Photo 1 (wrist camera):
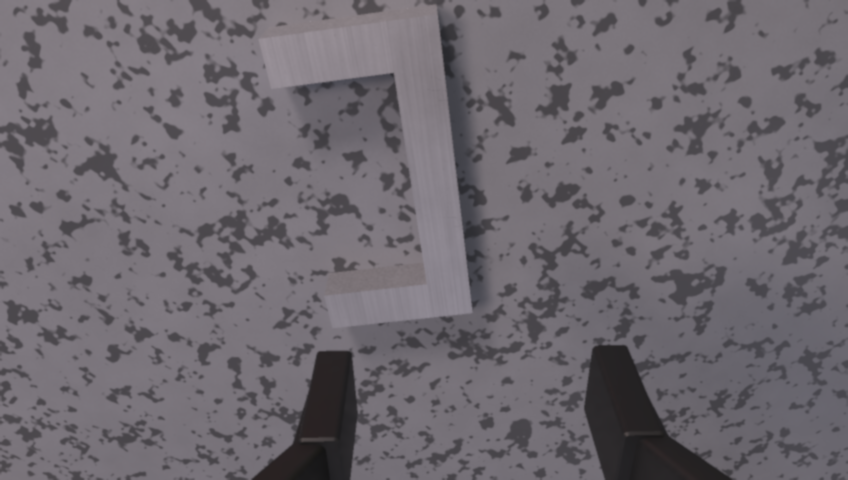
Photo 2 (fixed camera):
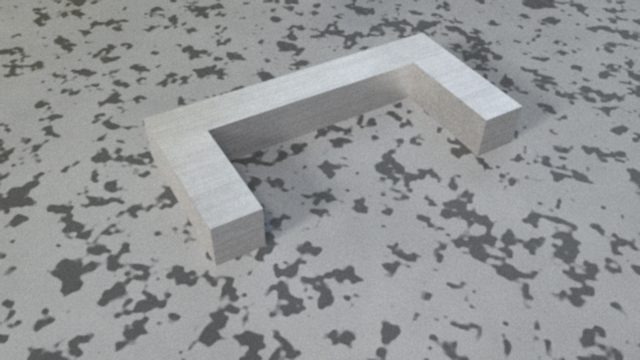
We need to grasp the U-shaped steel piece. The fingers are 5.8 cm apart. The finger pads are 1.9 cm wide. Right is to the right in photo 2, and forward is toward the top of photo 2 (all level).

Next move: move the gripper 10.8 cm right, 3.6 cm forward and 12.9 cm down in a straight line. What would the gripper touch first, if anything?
Nothing
